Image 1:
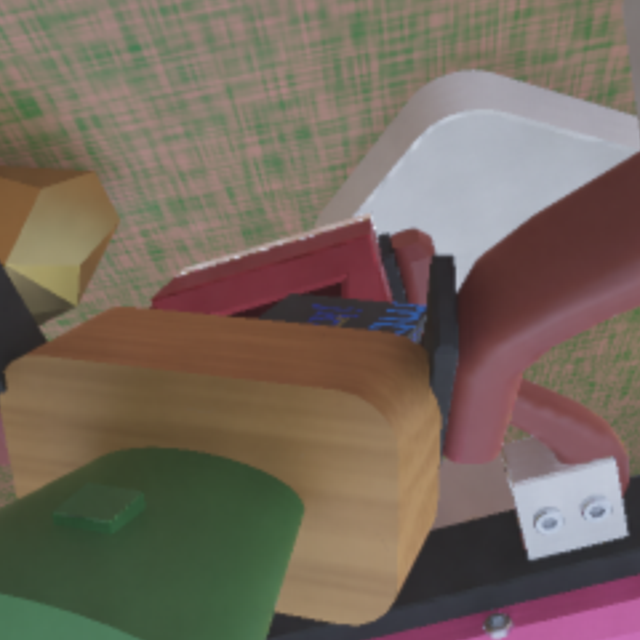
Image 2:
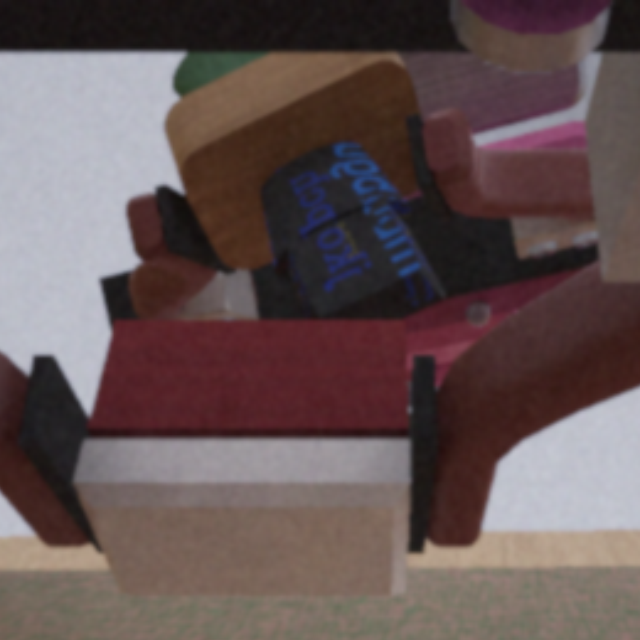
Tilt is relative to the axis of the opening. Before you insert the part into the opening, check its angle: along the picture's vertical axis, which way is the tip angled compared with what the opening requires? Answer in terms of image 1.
Up
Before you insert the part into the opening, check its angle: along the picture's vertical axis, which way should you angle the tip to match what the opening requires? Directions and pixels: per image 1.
Down
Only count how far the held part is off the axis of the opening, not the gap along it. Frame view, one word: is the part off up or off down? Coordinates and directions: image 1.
up
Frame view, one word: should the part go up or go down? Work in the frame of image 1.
down
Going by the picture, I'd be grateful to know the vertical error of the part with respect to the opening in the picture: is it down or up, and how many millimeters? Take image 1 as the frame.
Up, 4.2 mm
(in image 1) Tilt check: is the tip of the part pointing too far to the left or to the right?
right
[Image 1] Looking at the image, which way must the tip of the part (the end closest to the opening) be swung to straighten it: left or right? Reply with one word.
left
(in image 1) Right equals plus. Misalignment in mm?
11.2 mm
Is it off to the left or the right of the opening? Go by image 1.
right
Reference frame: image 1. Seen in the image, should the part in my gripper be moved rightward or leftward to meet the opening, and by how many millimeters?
Leftward, 11.2 mm
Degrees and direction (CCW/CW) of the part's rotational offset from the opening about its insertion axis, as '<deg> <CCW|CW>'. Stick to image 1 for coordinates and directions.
17 CW
